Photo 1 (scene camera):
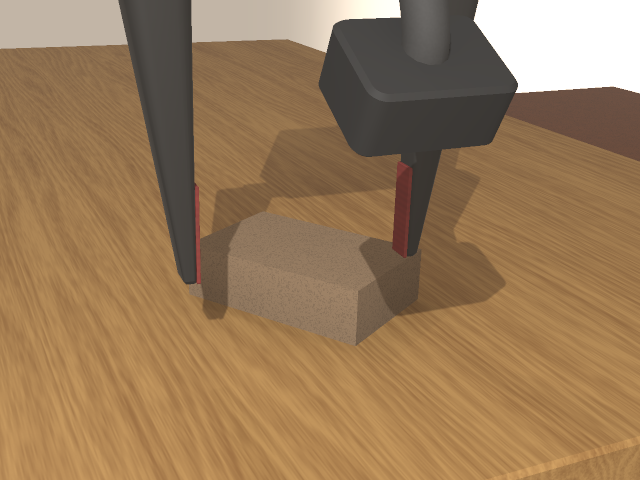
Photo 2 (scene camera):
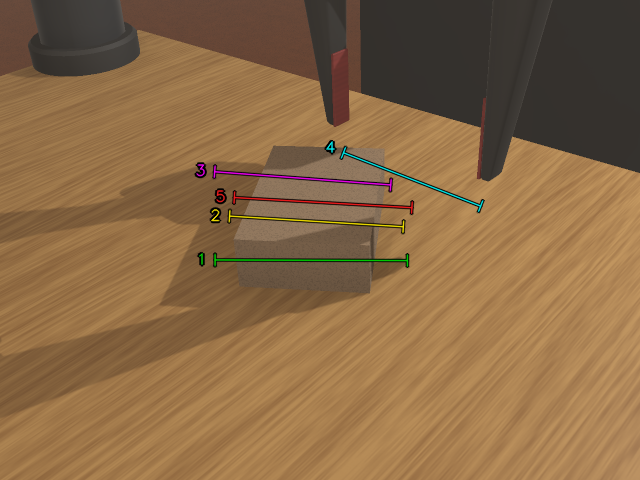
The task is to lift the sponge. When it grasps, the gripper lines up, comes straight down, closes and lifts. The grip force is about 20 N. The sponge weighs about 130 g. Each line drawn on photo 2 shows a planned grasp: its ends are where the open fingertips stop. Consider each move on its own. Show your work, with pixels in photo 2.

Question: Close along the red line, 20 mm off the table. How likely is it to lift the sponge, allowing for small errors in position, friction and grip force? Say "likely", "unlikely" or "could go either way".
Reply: Open fingertips: (234, 197) and (411, 207)
Way in: clear.
The fingers overlap it by 7 mm from their tips.
Width at the pads: 63 mm
Once gripped, the pads press on it head-on.
Weight: about 130 g
Center of mass: (317, 212), 1 mm horizontally from the middle of where it's gripped
The pads can hold that.
Answer: likely

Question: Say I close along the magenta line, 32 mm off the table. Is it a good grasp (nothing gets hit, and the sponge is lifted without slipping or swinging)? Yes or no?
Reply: Open fingertips: (214, 171) and (390, 184)
Way in: clear.
Between the pads: nothing. They close 5 mm short of it.
Answer: No
